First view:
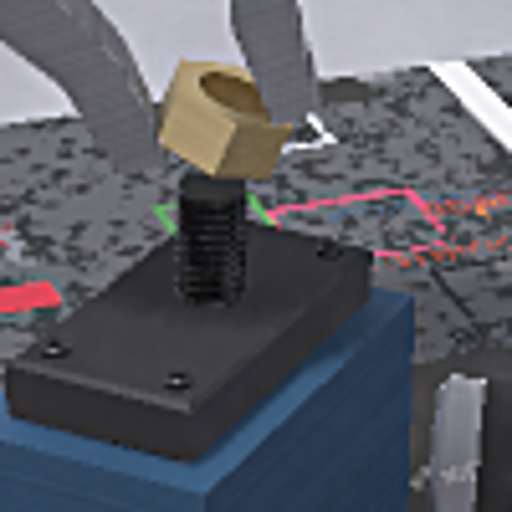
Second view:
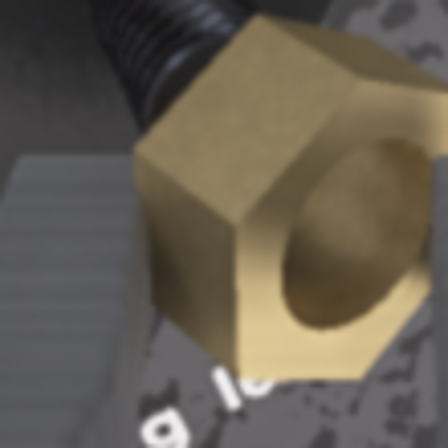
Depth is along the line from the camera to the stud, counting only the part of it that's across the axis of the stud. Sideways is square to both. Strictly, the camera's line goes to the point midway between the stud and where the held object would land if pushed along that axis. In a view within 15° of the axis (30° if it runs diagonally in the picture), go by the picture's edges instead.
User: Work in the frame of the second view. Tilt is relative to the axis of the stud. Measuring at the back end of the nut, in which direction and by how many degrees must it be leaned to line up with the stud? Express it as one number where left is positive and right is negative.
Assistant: +19°

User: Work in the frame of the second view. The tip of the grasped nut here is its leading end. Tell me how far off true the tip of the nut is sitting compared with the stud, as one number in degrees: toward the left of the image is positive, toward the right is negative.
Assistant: 19°

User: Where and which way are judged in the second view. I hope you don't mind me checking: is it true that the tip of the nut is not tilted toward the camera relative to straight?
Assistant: No

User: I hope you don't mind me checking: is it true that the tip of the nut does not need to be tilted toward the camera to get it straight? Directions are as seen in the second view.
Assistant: Yes

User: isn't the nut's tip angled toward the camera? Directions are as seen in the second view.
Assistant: yes
